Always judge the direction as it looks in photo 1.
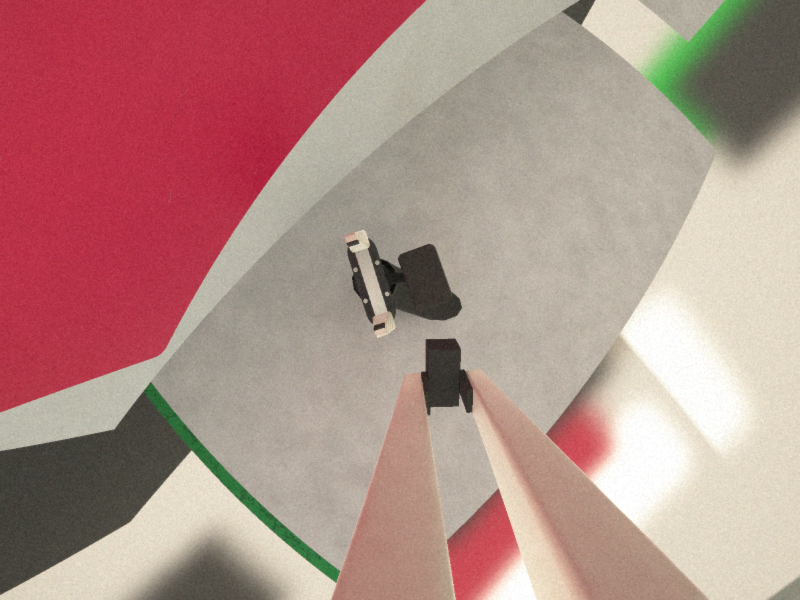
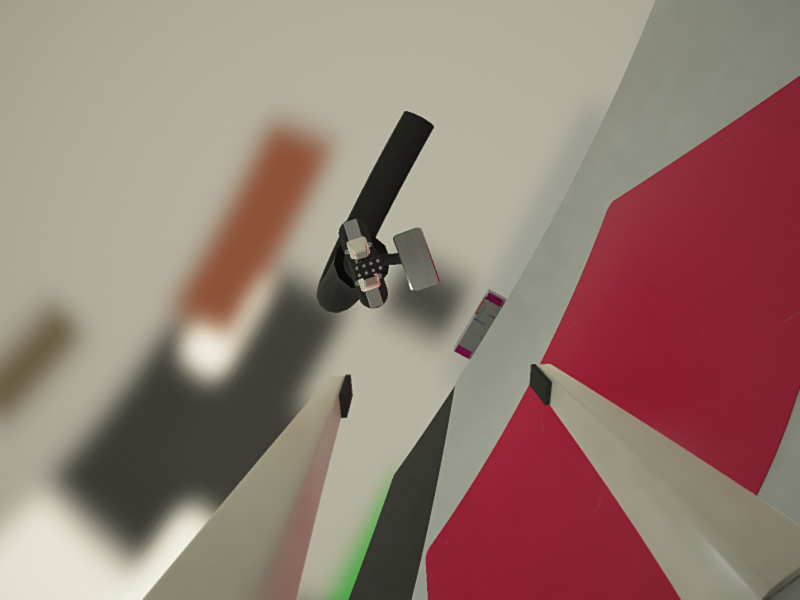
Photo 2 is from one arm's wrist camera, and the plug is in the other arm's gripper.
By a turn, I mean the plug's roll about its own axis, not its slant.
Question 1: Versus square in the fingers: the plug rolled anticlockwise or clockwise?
Clockwise

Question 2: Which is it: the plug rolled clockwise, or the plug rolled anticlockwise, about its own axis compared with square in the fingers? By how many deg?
2 degrees clockwise

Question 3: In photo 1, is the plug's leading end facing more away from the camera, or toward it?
Away
